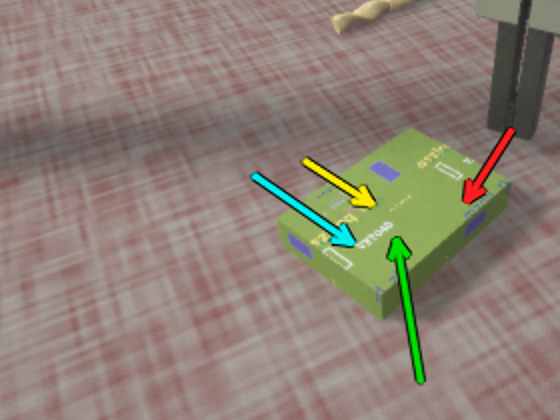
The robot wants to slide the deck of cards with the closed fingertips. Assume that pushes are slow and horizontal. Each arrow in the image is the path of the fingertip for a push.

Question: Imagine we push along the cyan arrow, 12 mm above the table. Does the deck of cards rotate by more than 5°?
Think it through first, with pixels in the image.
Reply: The push goes from (254, 176) to (351, 242).
In the image, it goes mostly right.
The center of mass is at (398, 212).
The push's line passes below the center of mass.
Pushing right, below the center of mass, turns it counterclockwise.
Answer: Yes.
